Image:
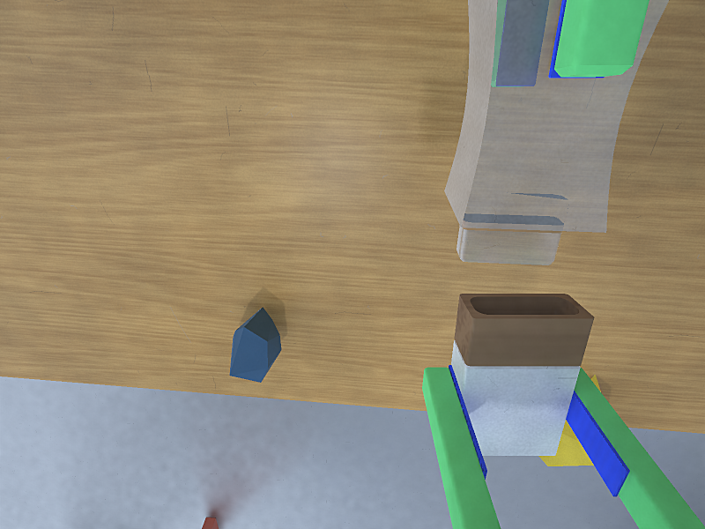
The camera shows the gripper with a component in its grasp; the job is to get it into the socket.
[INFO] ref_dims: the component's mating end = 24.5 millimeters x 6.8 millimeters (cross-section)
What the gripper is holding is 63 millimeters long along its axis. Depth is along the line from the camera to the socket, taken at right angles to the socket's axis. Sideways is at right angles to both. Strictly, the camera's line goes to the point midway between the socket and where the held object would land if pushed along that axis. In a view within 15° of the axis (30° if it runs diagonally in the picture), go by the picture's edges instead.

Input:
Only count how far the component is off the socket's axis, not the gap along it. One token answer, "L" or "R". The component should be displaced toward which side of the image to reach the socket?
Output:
R
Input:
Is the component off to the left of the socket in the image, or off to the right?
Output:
It's off to the left.
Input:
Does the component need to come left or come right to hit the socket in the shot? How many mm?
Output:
Right, 7 mm
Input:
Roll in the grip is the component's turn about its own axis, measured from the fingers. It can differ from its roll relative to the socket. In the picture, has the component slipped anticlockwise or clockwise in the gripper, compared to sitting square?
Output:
clockwise
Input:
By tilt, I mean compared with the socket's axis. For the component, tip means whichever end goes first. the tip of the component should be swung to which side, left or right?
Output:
right
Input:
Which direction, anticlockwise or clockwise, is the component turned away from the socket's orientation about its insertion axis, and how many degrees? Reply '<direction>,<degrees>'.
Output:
clockwise,5.3
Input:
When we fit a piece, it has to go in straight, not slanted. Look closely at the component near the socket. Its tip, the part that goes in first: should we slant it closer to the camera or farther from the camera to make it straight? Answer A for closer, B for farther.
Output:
A
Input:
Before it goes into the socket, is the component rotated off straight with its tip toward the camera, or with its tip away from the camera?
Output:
It's rotated with its tip away from the camera.
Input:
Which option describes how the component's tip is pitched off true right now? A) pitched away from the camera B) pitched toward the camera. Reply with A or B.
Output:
A
